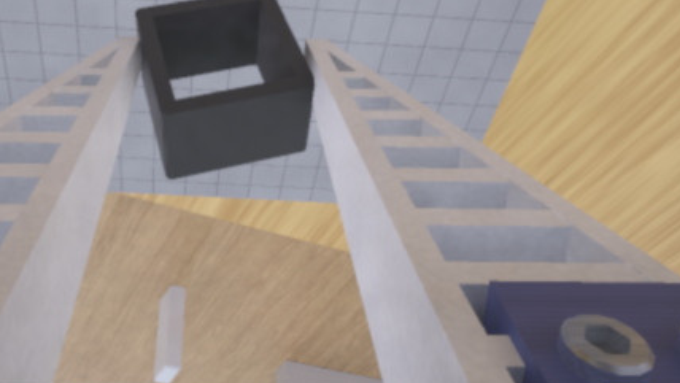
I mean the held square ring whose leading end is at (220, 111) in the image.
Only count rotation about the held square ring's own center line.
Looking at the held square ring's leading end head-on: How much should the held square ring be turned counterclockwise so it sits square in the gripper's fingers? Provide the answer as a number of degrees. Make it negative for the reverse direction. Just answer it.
+15

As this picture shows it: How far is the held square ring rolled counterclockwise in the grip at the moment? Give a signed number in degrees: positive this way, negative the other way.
+15

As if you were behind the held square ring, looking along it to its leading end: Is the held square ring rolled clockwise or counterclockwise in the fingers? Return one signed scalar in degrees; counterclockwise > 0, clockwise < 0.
+15

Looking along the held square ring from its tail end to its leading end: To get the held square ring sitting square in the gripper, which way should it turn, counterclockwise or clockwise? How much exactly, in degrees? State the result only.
15° clockwise
